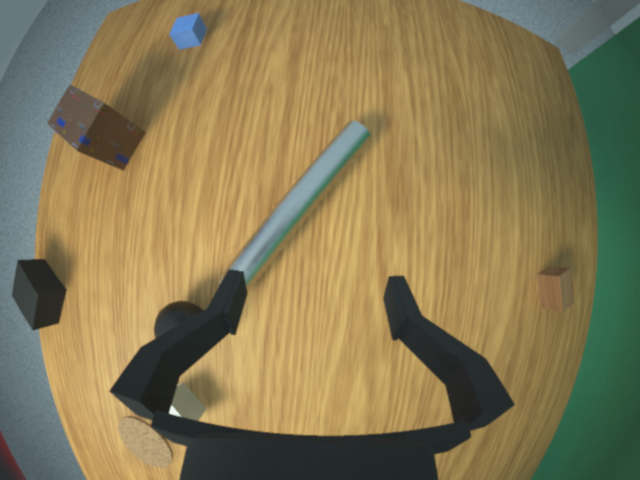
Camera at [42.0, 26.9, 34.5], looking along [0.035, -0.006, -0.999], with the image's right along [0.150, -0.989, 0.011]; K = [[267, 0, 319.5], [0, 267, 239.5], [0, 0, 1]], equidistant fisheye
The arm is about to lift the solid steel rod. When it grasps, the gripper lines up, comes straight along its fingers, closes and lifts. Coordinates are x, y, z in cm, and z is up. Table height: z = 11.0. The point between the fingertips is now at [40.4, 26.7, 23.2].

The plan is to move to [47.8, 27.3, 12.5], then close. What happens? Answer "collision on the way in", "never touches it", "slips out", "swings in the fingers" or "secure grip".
slips out

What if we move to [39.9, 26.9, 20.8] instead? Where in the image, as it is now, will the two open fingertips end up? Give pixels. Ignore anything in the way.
[253, 284] and [368, 289]

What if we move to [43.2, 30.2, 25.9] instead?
[151, 199] and [313, 200]
